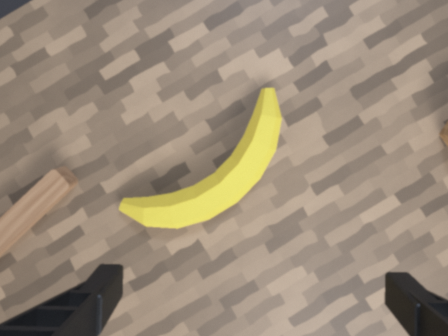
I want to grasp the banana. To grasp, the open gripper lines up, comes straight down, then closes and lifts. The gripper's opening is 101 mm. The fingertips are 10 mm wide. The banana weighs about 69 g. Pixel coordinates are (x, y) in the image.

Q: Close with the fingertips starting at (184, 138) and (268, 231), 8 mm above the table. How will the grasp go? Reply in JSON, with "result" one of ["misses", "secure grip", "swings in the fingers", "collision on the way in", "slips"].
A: {"result": "secure grip"}
